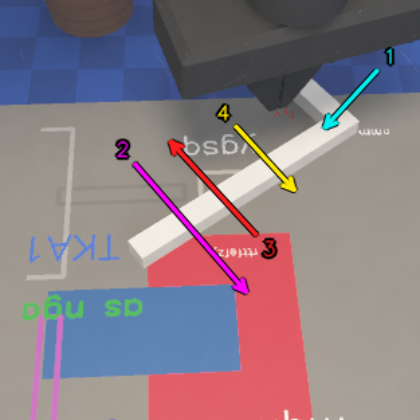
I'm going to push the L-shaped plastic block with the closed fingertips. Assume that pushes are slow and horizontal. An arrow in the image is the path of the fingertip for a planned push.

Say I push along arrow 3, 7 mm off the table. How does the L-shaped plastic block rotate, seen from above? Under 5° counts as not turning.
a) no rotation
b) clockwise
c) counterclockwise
b
